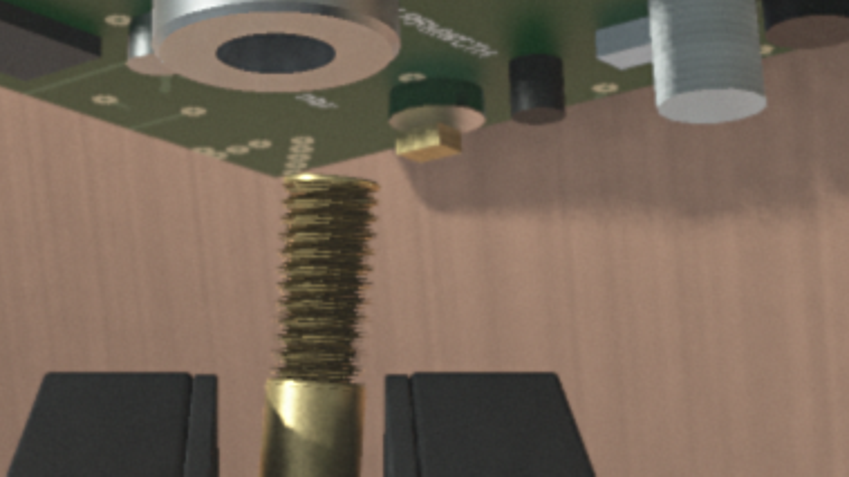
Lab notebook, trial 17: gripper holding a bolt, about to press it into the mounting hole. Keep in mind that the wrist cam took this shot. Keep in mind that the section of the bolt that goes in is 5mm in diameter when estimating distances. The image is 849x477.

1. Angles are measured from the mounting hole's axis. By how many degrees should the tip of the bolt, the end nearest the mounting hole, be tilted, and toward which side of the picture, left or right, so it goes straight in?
4.7° to the left

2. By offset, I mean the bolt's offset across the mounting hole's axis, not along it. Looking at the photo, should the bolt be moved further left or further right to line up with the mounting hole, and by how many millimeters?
Further left, 2.8 mm

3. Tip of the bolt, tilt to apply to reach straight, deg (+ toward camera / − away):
-10.2°
